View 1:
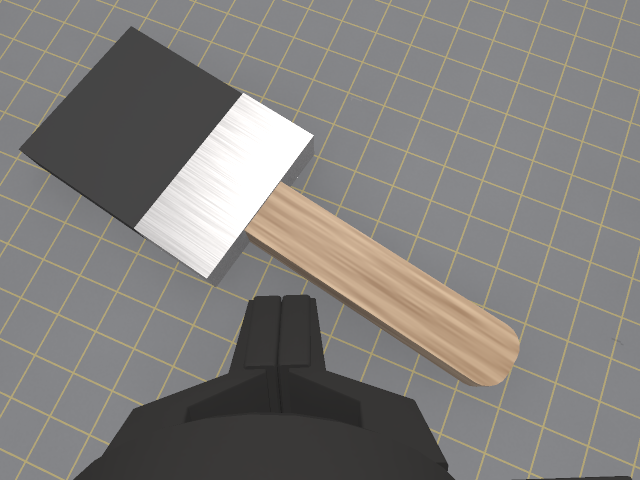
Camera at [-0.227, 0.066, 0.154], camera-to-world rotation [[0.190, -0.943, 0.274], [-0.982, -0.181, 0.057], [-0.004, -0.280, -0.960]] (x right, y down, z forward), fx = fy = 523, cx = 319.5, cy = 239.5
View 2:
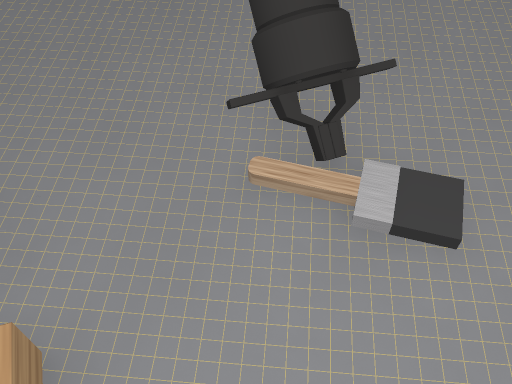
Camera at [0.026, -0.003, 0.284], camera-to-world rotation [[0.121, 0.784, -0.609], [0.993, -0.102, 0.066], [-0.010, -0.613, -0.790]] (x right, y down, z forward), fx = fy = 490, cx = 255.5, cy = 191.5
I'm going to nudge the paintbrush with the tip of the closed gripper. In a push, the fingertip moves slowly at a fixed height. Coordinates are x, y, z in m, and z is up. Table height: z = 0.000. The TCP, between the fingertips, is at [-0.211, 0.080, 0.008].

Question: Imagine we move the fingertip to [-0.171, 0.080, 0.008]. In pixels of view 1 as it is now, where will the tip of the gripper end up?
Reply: [309, 190]

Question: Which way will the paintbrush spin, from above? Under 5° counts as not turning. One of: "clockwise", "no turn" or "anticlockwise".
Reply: anticlockwise
